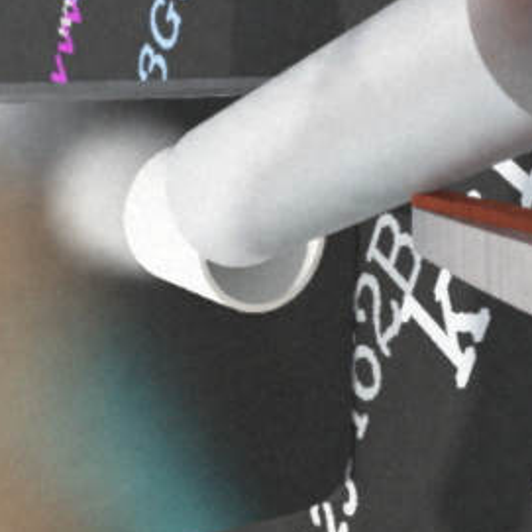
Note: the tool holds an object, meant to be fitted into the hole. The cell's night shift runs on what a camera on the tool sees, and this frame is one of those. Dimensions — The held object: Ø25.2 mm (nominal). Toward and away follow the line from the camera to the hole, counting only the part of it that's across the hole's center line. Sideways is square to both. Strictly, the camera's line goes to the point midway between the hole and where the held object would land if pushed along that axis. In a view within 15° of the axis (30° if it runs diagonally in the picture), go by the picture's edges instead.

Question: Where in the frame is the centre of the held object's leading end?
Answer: (232, 192)

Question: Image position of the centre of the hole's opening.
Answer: (263, 235)

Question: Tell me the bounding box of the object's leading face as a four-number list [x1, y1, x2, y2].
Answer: [164, 120, 295, 267]

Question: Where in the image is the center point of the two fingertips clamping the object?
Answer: (424, 68)

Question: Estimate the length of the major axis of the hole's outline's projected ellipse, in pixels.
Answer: 139 px

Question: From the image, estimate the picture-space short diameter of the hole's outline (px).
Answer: 112 px

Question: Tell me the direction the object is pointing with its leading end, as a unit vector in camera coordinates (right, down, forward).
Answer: [-0.51, 0.40, 0.76]

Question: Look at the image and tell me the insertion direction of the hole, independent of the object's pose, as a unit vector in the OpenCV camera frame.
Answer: [-0.56, 0.03, 0.83]

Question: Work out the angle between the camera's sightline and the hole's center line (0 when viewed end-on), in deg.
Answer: 34°

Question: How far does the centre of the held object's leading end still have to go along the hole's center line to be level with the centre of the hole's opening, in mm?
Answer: 15.6 mm

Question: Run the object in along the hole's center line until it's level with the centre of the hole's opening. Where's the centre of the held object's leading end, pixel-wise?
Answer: (188, 180)

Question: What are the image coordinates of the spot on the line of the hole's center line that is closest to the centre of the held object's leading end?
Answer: (309, 250)

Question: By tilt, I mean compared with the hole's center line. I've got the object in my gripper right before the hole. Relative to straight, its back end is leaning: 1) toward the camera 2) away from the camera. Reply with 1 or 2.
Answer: 1

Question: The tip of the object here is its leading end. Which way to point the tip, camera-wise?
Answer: Toward the camera.

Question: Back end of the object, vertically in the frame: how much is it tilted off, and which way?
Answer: 20°, up

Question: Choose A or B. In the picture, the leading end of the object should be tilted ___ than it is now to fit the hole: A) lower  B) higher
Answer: B

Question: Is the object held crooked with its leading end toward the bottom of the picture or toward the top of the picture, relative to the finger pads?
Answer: down

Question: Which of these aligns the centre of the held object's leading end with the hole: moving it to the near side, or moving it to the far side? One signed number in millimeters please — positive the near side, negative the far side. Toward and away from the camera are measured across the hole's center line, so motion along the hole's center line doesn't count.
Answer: -18.9

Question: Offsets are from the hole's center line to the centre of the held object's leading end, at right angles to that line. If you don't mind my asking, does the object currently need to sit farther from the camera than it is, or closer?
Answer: farther
